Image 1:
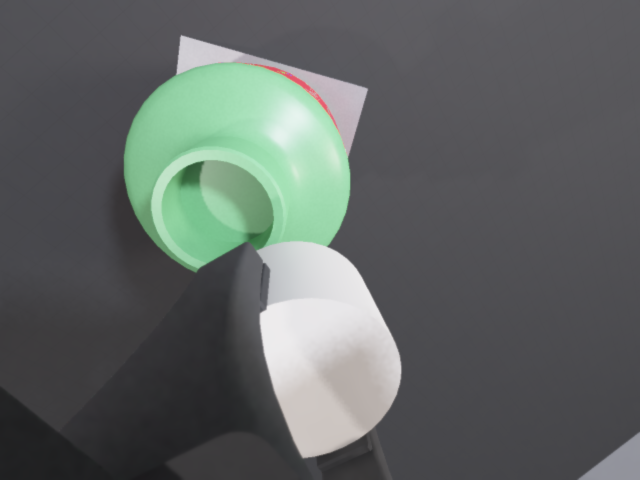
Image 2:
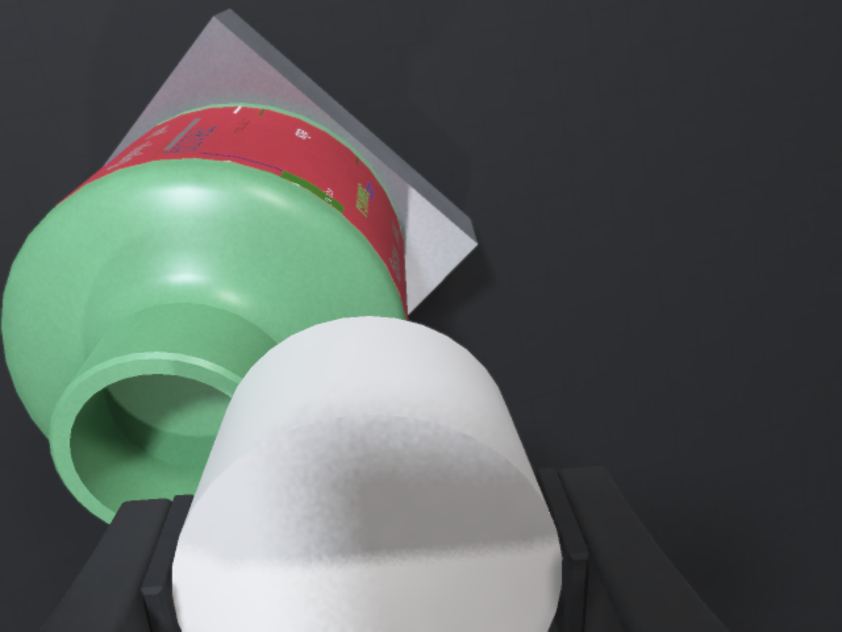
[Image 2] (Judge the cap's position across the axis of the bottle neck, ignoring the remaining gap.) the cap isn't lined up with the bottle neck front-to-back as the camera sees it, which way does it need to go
back, away from the camera

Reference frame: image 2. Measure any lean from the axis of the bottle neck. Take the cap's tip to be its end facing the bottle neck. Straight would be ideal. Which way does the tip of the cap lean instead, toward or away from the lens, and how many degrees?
Away from the lens, 8°

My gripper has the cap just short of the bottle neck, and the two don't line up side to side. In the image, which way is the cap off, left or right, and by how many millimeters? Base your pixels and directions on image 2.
Right, 28.1 mm
